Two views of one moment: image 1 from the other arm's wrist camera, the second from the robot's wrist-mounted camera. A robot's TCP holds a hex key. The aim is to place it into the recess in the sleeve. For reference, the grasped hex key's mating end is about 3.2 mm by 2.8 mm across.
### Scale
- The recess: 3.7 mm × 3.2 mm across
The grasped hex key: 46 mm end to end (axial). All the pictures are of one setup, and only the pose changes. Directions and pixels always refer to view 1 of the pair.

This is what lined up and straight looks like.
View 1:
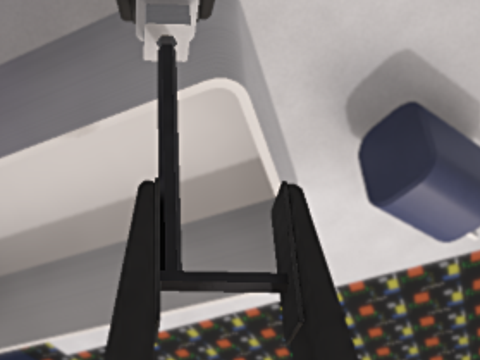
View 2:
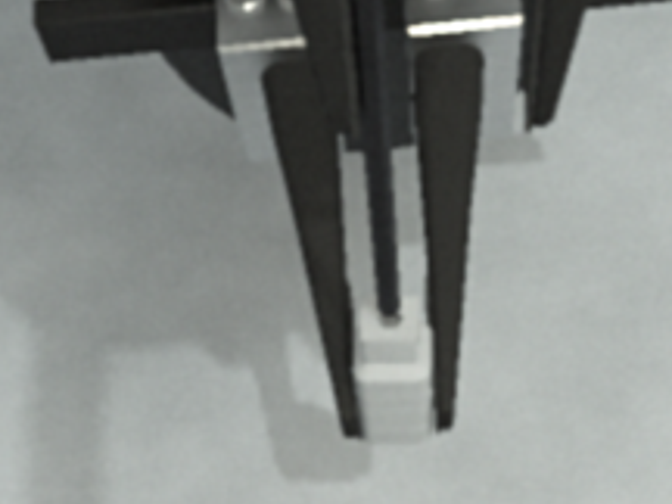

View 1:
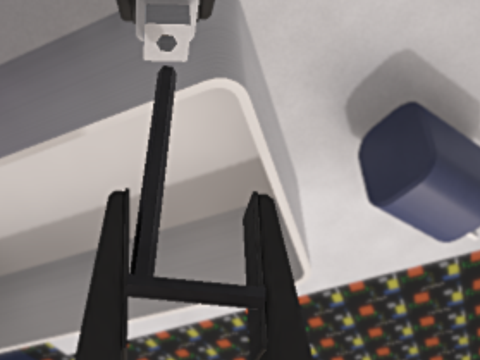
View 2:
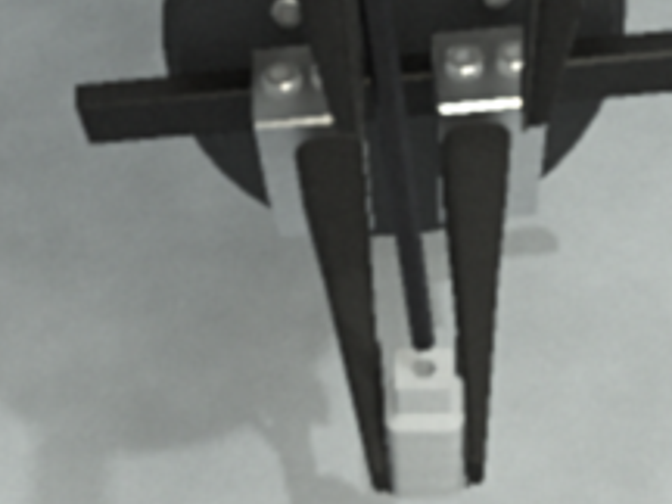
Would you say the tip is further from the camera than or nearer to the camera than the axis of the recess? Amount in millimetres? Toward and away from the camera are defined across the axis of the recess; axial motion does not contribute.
Further, 1.3 mm
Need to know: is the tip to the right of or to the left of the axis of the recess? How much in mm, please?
0.0 mm
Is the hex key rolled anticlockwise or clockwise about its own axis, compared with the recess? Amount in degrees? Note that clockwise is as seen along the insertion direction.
0 degrees

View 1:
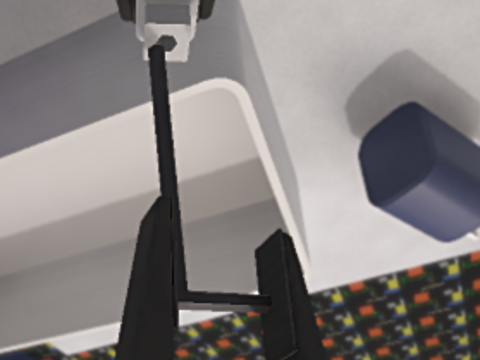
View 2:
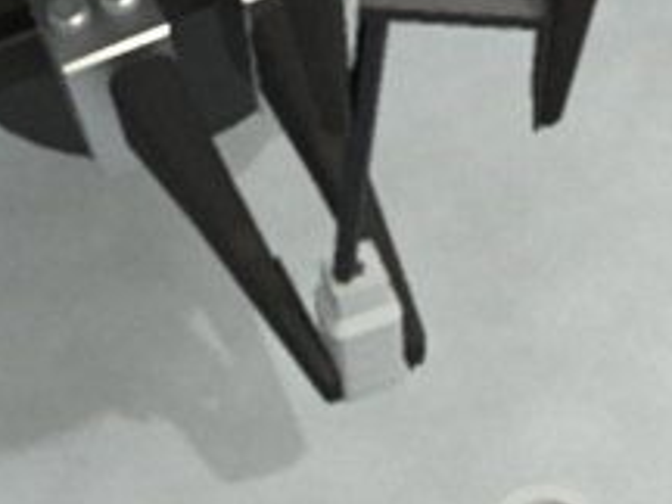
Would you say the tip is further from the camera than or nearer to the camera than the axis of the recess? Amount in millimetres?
Further, 0.8 mm
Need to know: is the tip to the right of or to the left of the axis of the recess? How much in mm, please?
Left, 1.8 mm
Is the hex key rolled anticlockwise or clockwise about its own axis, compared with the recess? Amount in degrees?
Clockwise, 20 degrees

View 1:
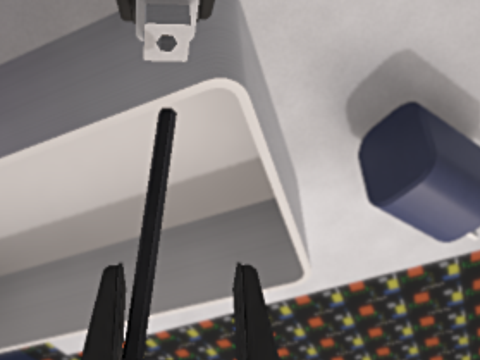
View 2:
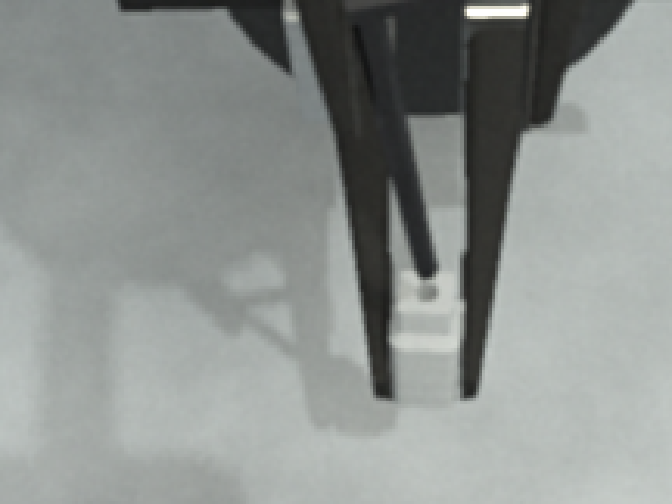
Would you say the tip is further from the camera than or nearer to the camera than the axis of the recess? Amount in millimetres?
Further, 5.0 mm
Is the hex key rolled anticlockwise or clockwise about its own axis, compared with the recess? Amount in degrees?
Anticlockwise, 9 degrees

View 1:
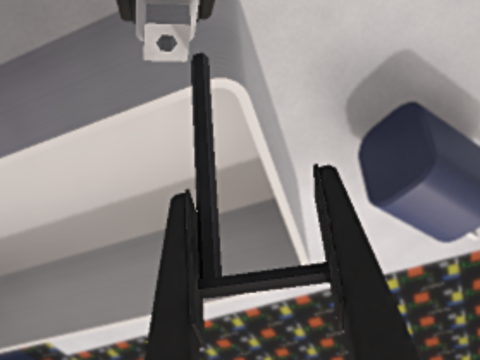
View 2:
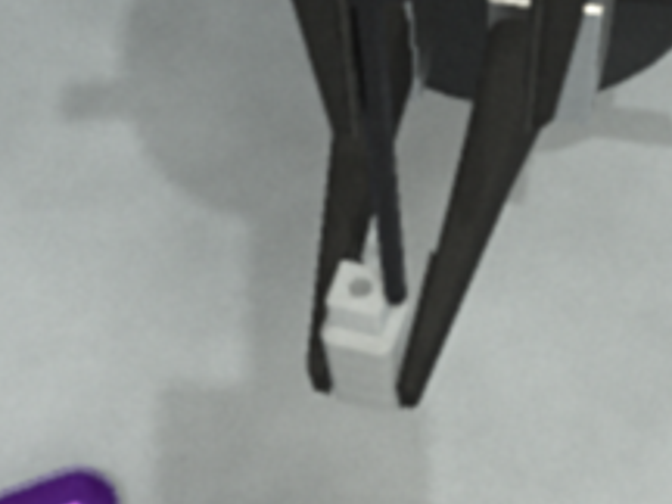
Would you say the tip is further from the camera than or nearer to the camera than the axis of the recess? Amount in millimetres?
Further, 2.2 mm
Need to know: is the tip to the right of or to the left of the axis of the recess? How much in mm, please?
Right, 5.5 mm
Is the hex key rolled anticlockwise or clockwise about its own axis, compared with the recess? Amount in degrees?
Anticlockwise, 18 degrees
